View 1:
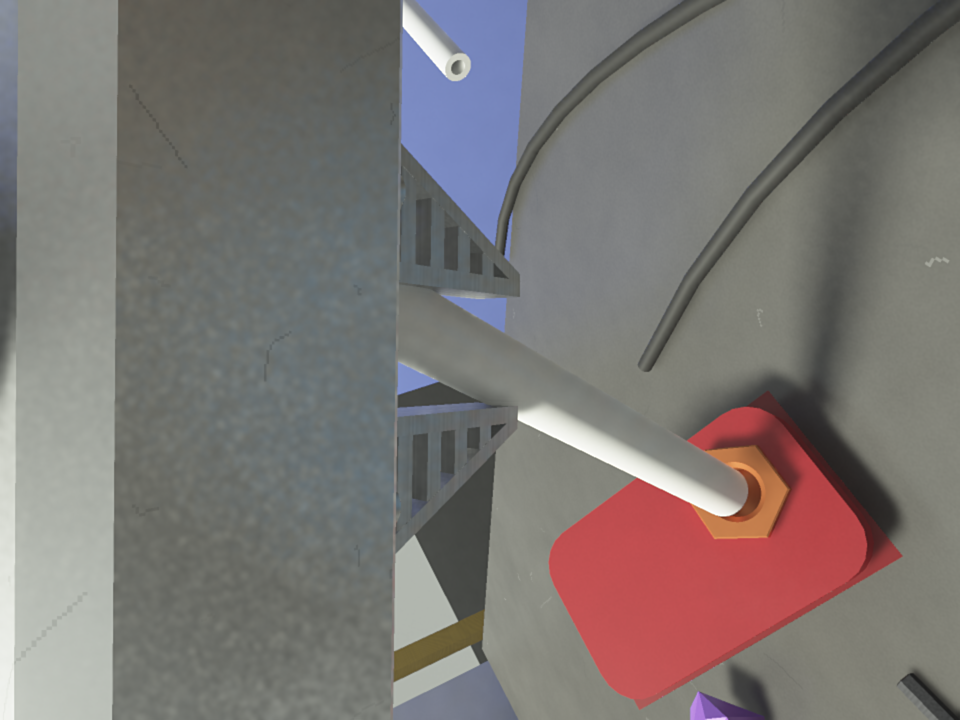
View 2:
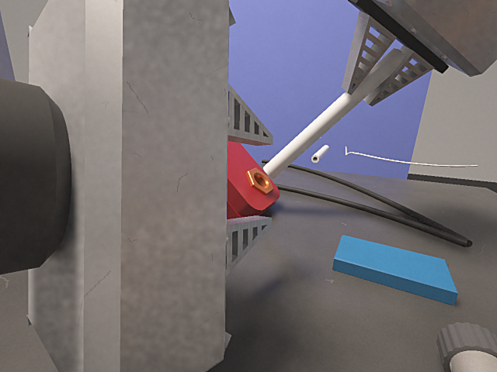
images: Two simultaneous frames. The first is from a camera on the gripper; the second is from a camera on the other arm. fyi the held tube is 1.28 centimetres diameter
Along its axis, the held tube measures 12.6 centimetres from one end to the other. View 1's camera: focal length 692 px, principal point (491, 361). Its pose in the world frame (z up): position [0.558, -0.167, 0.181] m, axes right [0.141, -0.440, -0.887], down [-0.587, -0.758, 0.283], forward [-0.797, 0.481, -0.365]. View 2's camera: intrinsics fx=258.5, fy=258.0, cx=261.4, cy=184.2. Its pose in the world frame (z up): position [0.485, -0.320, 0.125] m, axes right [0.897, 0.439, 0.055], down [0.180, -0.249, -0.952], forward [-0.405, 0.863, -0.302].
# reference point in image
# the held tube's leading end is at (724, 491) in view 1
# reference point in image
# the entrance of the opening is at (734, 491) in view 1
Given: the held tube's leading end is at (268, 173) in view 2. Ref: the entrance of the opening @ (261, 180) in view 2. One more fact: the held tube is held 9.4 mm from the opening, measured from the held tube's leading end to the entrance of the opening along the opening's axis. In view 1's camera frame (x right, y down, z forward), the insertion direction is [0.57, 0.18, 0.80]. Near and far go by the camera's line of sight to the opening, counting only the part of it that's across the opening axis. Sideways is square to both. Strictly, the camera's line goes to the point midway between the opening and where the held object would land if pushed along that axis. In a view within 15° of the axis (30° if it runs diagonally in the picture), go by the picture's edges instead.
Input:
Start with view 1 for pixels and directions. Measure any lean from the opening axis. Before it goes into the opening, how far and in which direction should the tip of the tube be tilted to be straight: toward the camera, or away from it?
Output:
10° away from the camera
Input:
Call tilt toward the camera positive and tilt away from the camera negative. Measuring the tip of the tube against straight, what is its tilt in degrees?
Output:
+10°
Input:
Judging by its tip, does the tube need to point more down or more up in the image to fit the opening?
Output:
up
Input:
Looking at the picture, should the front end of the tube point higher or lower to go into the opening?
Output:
higher
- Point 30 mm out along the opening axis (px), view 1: (697, 488)
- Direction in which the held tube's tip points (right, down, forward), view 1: [0.68, 0.37, 0.64]
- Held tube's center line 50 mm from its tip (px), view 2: (315, 130)
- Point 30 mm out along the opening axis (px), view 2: (285, 156)
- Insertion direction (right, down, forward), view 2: [-0.63, 0.60, 0.49]
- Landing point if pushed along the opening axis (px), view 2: (261, 180)
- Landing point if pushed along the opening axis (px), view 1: (734, 492)
